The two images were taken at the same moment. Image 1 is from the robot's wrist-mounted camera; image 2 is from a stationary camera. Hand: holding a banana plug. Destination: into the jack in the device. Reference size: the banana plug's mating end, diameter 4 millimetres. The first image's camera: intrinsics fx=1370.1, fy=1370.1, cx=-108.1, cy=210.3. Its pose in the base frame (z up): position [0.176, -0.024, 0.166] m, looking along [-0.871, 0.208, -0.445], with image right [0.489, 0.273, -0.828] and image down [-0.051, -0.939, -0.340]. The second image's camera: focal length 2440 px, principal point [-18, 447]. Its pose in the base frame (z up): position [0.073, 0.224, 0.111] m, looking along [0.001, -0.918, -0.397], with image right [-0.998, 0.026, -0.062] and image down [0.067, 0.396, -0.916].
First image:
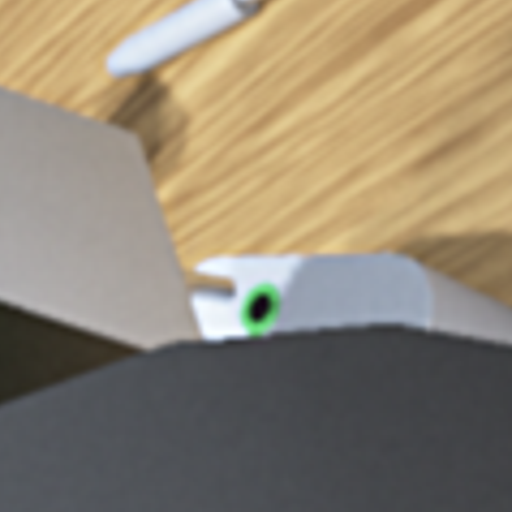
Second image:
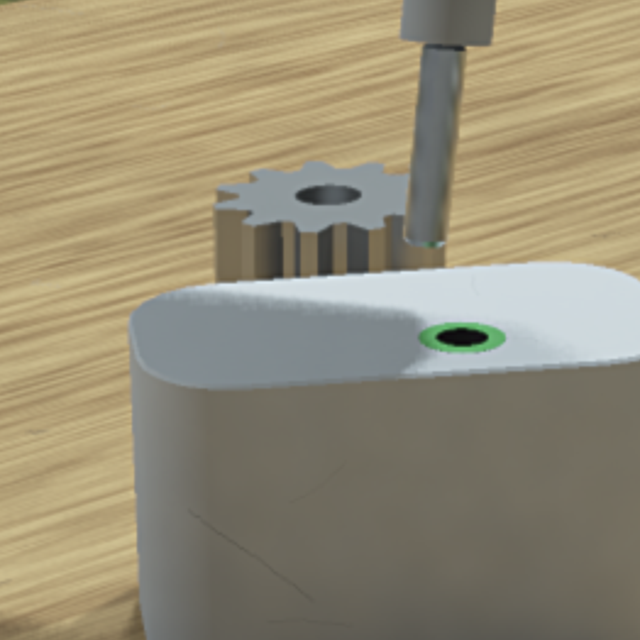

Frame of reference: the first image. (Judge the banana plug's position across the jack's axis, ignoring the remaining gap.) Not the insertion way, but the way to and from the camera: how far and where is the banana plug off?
3.4 mm too close to the camera
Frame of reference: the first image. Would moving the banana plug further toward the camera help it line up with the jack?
No
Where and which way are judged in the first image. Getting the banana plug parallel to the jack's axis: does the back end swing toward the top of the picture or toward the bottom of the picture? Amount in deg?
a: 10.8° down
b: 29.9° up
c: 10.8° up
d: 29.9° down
c
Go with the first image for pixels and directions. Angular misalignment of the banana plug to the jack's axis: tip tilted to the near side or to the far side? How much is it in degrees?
Near side, 4.3°
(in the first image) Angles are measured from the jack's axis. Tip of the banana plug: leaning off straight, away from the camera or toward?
Toward
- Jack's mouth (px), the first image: [259, 308]
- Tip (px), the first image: [231, 291]
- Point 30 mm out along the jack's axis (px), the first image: [100, 238]
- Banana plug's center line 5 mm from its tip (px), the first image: [201, 285]
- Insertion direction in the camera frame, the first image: [0.83, 0.34, 0.45]
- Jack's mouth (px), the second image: [462, 337]
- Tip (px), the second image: [424, 245]
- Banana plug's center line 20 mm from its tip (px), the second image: [447, 18]
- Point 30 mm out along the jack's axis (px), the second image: [467, 10]
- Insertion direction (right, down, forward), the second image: [0.06, 0.92, 0.40]
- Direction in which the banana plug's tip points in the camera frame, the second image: [-0.06, 0.97, 0.24]
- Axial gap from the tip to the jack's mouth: 8.9 mm
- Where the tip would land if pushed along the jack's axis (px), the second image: [423, 338]
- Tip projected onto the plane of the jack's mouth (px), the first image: [276, 311]
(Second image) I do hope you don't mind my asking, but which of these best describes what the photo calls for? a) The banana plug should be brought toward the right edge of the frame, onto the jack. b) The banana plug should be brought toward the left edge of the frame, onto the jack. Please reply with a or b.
a
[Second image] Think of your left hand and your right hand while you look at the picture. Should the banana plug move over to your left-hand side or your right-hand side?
It should move over to the right-hand side.
